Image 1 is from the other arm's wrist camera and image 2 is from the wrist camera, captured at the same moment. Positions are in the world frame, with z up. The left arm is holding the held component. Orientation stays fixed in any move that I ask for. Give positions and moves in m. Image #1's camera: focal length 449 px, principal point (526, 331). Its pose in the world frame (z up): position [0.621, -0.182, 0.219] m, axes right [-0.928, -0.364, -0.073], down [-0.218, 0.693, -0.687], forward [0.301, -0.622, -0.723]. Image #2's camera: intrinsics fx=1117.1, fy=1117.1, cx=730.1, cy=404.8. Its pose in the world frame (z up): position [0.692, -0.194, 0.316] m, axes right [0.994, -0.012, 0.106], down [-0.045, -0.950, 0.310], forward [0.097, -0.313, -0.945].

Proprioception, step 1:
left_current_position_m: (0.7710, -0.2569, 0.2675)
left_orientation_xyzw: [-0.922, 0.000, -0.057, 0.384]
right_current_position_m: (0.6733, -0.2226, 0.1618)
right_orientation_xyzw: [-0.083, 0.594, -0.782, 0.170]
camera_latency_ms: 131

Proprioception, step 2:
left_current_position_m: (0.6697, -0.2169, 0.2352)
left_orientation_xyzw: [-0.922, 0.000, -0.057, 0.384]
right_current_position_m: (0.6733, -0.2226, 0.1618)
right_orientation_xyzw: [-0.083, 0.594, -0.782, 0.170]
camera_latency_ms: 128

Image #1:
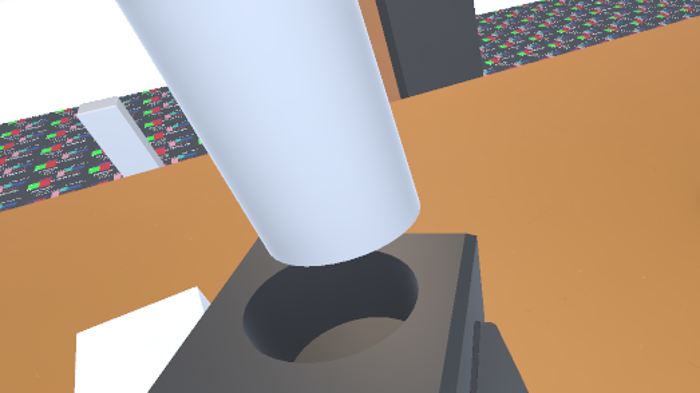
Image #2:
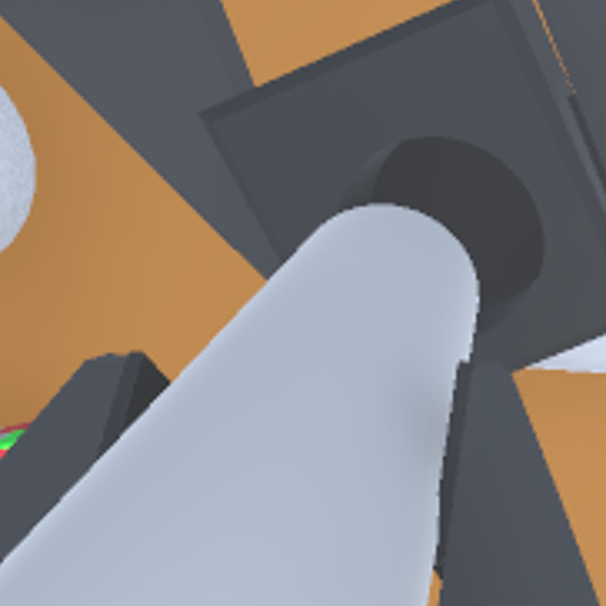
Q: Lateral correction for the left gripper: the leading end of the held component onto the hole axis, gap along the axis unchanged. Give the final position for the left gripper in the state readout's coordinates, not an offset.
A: (0.6736, -0.2135, 0.2356)
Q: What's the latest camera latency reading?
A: 128 ms
